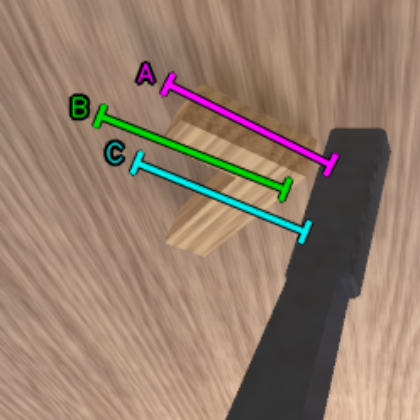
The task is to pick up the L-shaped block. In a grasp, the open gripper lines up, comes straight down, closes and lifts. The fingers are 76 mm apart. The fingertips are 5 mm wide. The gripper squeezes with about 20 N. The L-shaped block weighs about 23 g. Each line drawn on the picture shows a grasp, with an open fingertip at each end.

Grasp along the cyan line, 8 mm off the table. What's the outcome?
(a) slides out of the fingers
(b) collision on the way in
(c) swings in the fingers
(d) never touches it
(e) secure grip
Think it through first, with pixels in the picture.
Open fingertips: (136, 162) and (305, 232)
Way in: clear.
The fingers overlap it by 10 mm from their tips.
Width at the pads: 18 mm
Once gripped, the pads press on it head-on.
Weight: about 23 g
Center of mass: (233, 178), 20 mm horizontally from the middle of where it's gripped
The pads can hold that.
Answer: e
